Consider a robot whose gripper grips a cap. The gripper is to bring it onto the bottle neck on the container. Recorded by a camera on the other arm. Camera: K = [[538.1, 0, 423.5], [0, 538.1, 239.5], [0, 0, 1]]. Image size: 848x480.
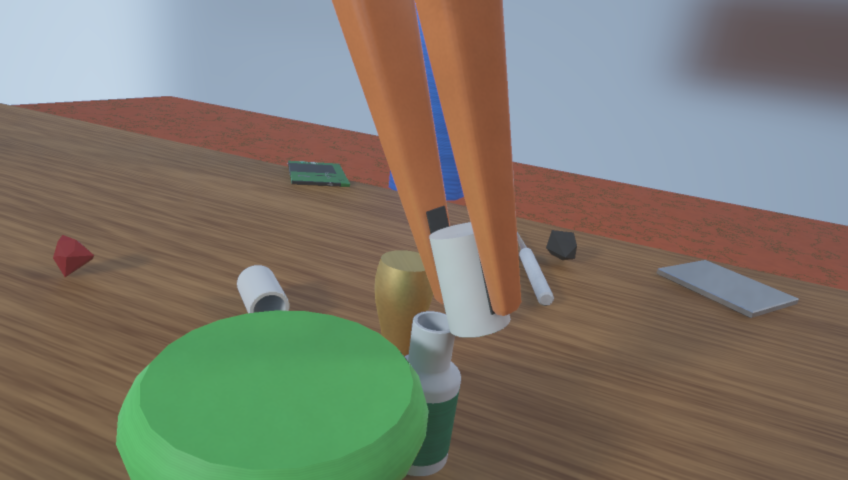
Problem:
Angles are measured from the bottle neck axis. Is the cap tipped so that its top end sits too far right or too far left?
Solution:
left

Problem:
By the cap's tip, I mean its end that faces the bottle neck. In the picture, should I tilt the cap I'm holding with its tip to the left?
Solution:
Yes

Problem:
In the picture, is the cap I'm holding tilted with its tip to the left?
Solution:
No

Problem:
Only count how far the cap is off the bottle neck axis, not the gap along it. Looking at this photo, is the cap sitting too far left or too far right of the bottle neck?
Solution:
It's sitting too far right.

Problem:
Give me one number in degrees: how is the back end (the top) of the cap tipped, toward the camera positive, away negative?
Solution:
-6°

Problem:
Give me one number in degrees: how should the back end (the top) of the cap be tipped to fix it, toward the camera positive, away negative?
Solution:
+6°

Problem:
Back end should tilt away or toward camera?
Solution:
toward

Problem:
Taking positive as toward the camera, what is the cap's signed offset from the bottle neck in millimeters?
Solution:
+5 mm

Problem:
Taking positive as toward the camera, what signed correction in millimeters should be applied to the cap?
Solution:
-5 mm
